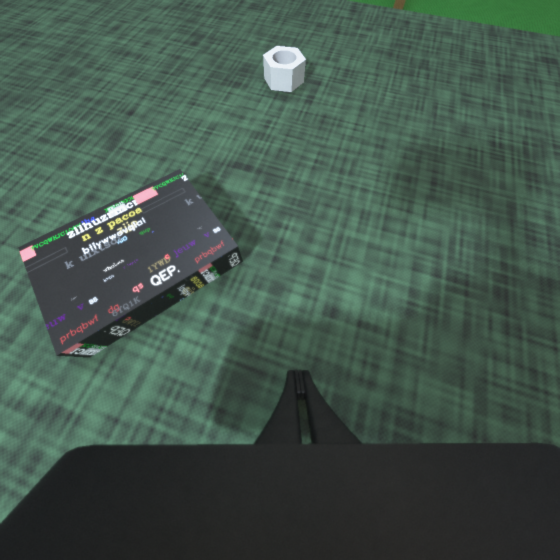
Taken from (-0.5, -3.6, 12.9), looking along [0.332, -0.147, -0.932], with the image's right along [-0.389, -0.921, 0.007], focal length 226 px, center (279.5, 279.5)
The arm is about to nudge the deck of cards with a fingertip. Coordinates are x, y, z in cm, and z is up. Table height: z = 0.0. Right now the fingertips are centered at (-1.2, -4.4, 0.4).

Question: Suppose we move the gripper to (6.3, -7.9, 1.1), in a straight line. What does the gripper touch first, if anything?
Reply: Nothing

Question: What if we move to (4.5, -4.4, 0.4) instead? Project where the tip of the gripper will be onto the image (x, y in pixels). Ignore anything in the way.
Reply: (258, 278)
